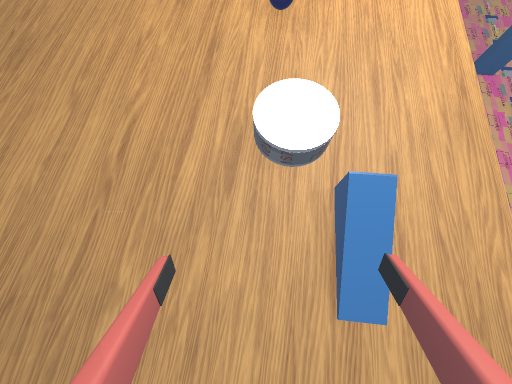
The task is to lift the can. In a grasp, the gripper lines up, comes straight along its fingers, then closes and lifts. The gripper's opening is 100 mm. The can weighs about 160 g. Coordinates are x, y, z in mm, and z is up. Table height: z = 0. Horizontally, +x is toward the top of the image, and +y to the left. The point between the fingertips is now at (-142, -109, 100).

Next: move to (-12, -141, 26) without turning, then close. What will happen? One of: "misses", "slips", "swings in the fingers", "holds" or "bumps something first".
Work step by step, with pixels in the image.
Open fingertips: (250, 128) and (350, 125)
Their height above the table: 26 mm
Way in: clear.
The fingers overlap it by 21 mm from their tips.
Width at the pads: 82 mm
Once gripped, the pads press on it about 10° from head-on.
Weight: about 160 g
Center of mass: (293, 123)
The pads can hold that.
Answer: holds
